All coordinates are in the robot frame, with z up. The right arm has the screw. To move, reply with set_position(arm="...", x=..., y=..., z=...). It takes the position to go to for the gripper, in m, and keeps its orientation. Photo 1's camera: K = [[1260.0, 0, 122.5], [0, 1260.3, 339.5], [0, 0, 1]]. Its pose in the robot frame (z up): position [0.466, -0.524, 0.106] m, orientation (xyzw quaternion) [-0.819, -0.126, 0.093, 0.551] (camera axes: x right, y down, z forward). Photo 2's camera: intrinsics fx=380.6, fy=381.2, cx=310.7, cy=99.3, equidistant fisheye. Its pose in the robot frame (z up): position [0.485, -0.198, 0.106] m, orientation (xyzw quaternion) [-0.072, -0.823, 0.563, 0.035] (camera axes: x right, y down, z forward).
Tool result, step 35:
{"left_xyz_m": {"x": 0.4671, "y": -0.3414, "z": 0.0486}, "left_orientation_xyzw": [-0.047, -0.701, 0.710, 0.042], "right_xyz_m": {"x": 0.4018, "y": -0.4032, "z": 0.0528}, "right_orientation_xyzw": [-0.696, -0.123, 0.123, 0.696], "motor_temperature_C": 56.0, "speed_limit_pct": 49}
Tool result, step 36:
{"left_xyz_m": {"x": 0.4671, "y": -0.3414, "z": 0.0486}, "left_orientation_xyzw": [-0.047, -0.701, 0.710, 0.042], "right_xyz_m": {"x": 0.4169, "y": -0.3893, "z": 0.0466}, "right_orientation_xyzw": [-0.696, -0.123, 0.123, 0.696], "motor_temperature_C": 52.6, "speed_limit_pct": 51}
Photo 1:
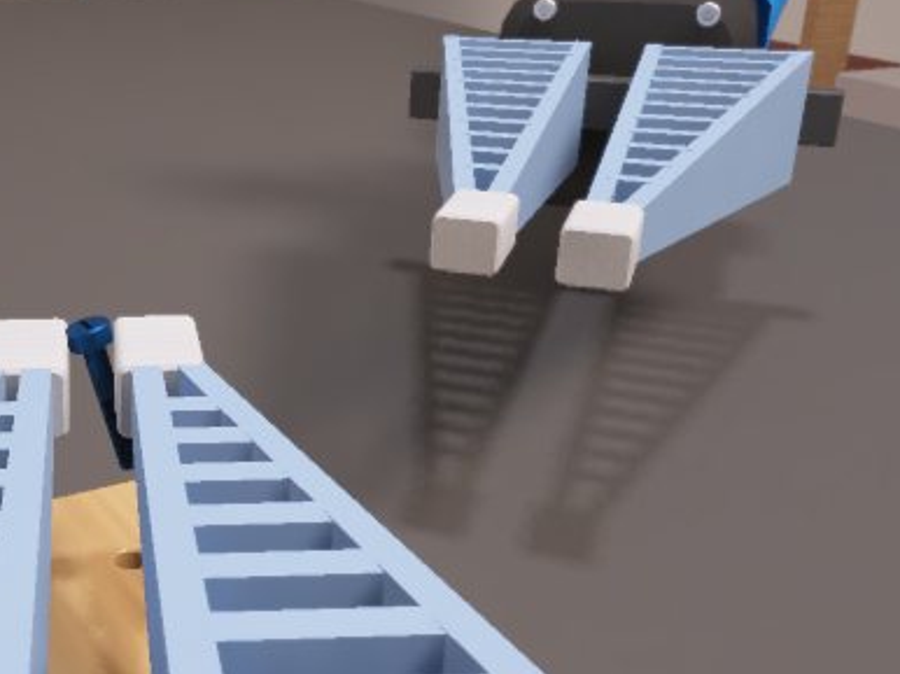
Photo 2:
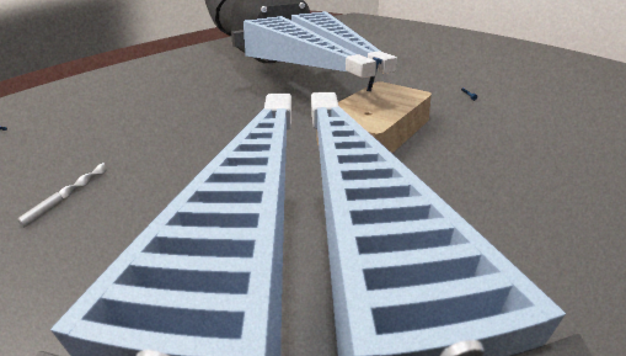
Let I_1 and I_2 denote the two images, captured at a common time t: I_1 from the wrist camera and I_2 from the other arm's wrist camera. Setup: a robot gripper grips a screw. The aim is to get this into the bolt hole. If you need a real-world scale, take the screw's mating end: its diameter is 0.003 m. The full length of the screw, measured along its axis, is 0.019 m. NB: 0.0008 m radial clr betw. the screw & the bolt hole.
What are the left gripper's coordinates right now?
{"x": 0.4671, "y": -0.3414, "z": 0.0486}
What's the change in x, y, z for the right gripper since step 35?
{"x": 0.0151, "y": 0.0139, "z": -0.0062}
